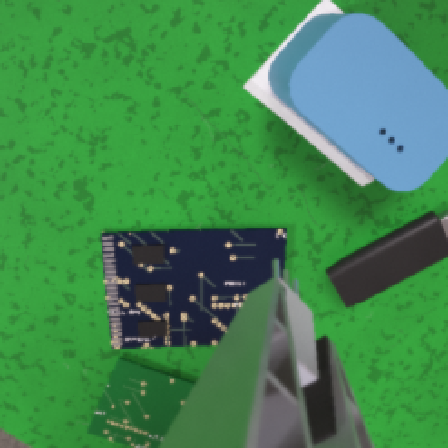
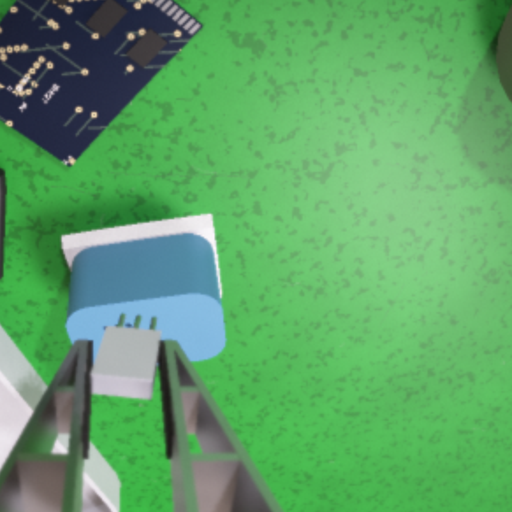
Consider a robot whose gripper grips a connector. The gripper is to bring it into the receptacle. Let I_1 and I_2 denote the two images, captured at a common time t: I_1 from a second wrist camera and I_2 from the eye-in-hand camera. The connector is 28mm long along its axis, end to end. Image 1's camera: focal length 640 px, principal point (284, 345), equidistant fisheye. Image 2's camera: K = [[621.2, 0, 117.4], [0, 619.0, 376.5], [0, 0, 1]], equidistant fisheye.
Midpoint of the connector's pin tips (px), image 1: (285, 271)
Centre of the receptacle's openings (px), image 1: (392, 140)
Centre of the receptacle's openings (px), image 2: (117, 327)
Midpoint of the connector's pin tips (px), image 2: (138, 317)
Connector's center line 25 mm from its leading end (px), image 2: (123, 379)
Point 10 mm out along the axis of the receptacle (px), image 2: (116, 351)
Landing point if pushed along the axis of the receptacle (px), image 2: (137, 221)
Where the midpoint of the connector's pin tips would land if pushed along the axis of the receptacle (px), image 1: (257, 221)

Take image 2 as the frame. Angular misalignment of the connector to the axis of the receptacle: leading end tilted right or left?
Right

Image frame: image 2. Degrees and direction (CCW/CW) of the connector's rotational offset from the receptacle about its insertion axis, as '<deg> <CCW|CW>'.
12 CW

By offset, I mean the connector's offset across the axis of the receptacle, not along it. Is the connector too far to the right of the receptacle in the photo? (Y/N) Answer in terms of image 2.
Y

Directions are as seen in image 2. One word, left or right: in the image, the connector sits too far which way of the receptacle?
right

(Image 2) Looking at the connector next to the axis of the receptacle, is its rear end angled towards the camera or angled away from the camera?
Towards

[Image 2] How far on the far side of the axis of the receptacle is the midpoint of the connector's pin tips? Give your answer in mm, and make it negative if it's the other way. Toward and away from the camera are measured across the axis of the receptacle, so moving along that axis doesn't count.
-41

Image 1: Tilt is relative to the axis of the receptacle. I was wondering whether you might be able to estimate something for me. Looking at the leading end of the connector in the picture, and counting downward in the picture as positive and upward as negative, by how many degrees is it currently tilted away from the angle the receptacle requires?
-17°
